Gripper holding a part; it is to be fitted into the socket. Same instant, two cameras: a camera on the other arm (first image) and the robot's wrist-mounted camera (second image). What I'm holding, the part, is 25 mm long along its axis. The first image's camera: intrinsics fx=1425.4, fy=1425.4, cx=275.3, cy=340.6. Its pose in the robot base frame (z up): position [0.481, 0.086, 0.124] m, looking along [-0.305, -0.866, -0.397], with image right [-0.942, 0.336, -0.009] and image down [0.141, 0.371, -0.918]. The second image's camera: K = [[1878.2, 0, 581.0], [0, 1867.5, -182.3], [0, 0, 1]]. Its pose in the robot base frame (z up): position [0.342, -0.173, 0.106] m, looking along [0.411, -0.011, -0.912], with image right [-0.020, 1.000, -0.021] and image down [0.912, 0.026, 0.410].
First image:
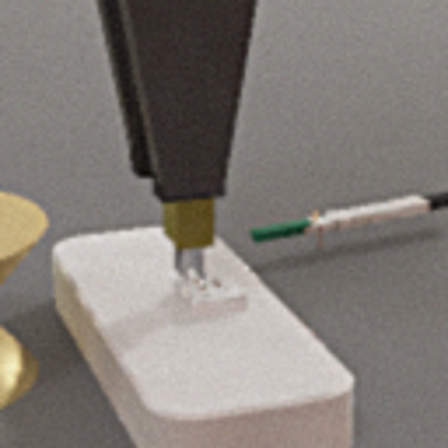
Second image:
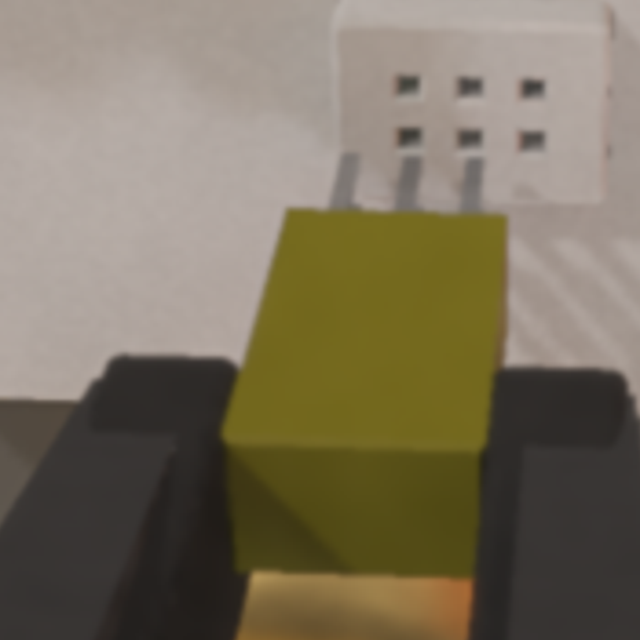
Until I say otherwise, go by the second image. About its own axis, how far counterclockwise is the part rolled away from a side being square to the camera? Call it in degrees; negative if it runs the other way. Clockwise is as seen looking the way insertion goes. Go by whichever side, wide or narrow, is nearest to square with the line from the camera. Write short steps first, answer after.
Across its tip, its midline runs from (342, 185) to (485, 190)
Square to the camera, that would run from (343, 176) to (484, 199)
So it's rolled about 9° counterclockwise
Answer: 9
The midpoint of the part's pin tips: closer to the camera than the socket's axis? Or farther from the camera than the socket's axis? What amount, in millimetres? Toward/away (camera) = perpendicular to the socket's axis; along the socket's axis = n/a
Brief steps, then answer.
The second image: tip at (414, 187), socket at (470, 116)
The first image: tip at (189, 274), socket at (210, 286)
Let g be the gap along the axis, d the offset away from the second image's camera, and s the offset to the right in the second image
s ≈ -2.5 mm
In the second image it looks 4.4 mm out along the axis: 0.55 g + 0.83 d + 0.02 s = 4.4
In the first image it looks 2.6 mm out along the axis: 0.93 g - 0.05 d - 0.36 s = 2.6
Solving: g = 2.0 mm, d = 4.0 mm
Answer: Farther, 4.0 mm
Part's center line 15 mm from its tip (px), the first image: (188, 205)
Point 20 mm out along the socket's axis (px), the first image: (207, 194)
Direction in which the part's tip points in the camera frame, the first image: [0.00, 0.92, 0.39]
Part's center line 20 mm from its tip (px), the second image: (369, 435)
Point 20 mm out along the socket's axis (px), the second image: (438, 352)
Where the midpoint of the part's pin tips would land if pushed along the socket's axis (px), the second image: (417, 166)
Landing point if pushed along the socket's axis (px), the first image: (190, 284)
